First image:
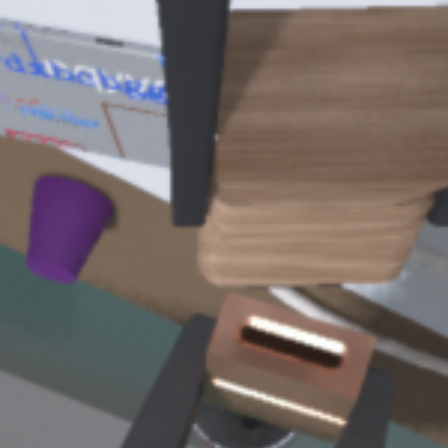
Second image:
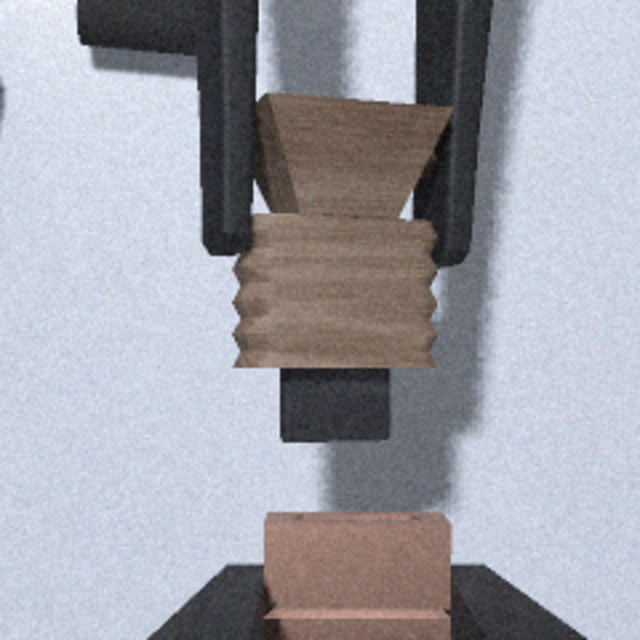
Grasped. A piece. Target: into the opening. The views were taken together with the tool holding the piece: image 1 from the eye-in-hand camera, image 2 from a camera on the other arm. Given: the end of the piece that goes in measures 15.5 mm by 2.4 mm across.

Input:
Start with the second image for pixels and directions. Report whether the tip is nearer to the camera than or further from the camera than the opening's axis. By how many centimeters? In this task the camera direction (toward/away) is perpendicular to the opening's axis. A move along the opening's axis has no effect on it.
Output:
0.53 cm further
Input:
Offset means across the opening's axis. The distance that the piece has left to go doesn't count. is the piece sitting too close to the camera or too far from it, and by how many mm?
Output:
too far from the camera, 5.3 mm
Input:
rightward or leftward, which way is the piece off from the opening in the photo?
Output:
leftward
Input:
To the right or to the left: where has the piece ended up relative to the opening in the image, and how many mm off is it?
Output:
To the left, 2.7 mm
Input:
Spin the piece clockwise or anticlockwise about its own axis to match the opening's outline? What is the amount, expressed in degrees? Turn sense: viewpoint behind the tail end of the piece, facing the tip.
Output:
19° clockwise
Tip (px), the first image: (293, 279)
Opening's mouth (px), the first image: (291, 344)
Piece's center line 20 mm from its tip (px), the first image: (310, 207)
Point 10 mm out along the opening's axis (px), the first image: (299, 317)
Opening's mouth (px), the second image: (356, 517)
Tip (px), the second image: (336, 441)
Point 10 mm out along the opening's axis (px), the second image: (356, 439)
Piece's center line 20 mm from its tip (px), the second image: (336, 289)
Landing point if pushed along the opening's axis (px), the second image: (335, 511)
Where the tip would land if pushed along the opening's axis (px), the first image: (286, 307)
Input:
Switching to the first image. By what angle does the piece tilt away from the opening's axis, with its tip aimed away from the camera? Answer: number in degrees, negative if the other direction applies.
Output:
0
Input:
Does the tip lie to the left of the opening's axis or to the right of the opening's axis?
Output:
Left
